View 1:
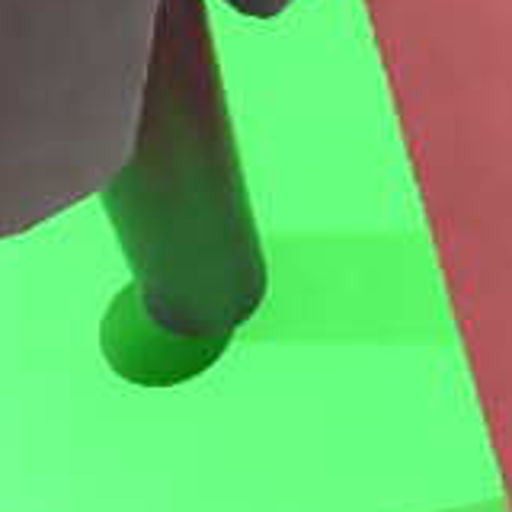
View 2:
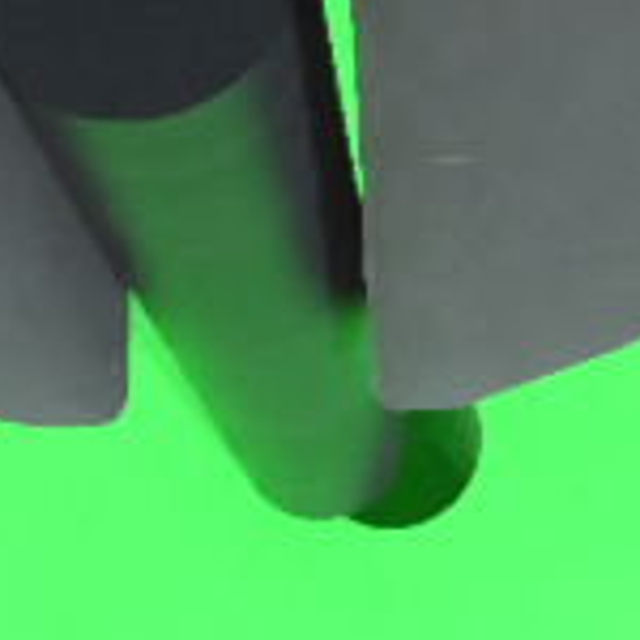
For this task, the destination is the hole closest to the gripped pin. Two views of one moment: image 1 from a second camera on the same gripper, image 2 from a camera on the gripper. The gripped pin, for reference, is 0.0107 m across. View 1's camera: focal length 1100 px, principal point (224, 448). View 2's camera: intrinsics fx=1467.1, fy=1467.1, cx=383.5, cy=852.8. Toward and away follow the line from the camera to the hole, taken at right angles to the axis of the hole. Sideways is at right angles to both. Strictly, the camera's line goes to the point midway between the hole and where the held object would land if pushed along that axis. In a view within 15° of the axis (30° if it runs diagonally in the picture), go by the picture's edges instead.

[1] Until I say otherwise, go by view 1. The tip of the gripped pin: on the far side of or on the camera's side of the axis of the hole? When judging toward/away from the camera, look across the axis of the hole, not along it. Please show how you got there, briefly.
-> View 1: tip at (204, 283), hole at (167, 324)
View 2: tip at (319, 438), hole at (390, 438)
Let g be the gap along the axis, d the offset away from view 1's camera, and s the offset to the right in view 1
s ≈ 4.3 mm
In view 1 it looks 1.6 mm out along the axis: 0.59 g + 0.81 d - 0.03 s = 1.6
In view 2 it looks 0.1 mm out along the axis: 0.24 g - 0.9 d + 0.36 s = 0.1
Solving: g = 0.5 mm, d = 1.7 mm
Answer: Far side
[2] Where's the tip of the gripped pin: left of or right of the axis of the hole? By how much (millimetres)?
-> Right, 4.3 mm
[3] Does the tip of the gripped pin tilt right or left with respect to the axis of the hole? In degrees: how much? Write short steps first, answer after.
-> Tip at (204, 283)
20 mm back along its center line: (149, 112)
If it were straight, that would be at (130, 117)
The difference has a component of 19.4 px right
At about 14.91 px/mm, that's 19.4 / 14.91 = 1.3 mm
Its tail end leans asin(1.3 / 20) = 4° that way, so its tip points left
Answer: Left, 4°
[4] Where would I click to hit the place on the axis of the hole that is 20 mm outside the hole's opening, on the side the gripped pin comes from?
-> (84, 168)
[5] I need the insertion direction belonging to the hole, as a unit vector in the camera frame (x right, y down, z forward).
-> [0.23, 0.43, 0.87]
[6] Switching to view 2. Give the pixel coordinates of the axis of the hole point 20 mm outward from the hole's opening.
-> (388, 342)
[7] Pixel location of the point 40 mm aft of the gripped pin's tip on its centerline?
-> (203, 136)
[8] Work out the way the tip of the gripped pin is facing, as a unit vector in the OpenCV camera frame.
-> [0.07, 0.00, 1.00]
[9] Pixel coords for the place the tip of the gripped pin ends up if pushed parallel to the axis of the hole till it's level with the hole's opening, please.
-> (320, 440)
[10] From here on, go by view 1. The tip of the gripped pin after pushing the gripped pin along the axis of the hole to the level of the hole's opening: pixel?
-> (205, 286)
